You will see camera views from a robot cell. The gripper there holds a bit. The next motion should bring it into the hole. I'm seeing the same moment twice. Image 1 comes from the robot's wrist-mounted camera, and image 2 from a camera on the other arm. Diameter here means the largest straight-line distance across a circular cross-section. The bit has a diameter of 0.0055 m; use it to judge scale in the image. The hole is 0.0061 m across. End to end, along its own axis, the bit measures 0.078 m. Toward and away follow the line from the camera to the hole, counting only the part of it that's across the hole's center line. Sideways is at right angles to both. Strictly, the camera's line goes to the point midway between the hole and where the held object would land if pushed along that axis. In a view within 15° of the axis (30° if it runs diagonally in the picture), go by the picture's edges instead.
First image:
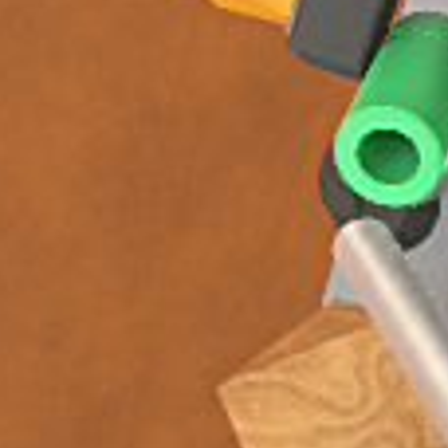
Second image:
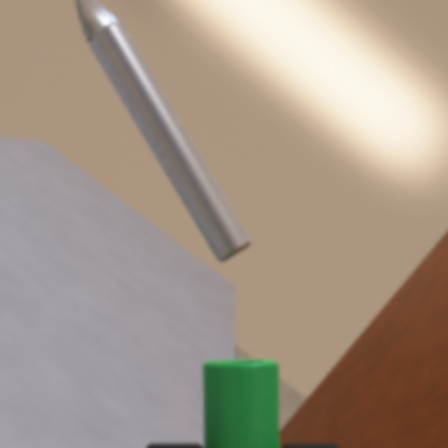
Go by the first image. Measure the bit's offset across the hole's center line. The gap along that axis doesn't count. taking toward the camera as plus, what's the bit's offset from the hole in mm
-1 mm
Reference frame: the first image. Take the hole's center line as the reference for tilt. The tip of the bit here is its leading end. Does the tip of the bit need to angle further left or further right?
Further right
